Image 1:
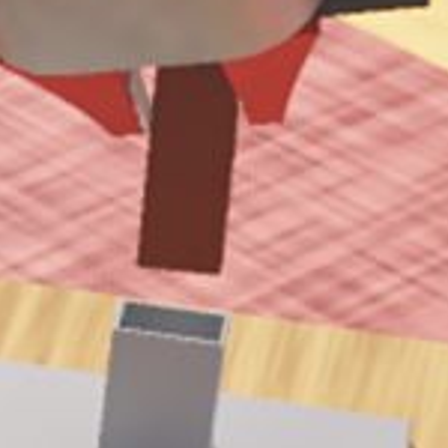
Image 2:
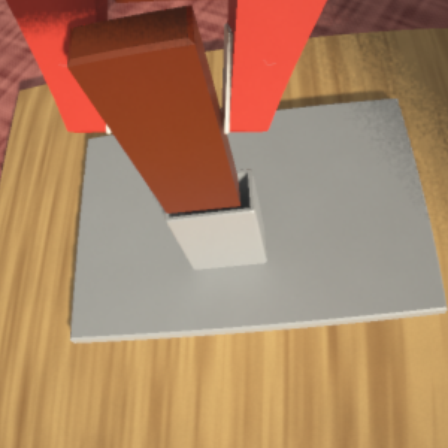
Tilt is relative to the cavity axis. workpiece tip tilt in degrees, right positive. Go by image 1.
1.5

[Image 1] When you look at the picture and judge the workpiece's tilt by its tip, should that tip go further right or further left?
The tip should go further left.

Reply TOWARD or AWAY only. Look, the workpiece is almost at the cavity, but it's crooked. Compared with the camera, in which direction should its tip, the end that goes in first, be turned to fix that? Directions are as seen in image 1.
AWAY

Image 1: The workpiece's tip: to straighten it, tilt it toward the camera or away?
Away, by 8.7°.

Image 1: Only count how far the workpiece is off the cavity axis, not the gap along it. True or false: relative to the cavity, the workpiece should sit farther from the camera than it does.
False

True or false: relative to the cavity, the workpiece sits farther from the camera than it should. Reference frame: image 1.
True
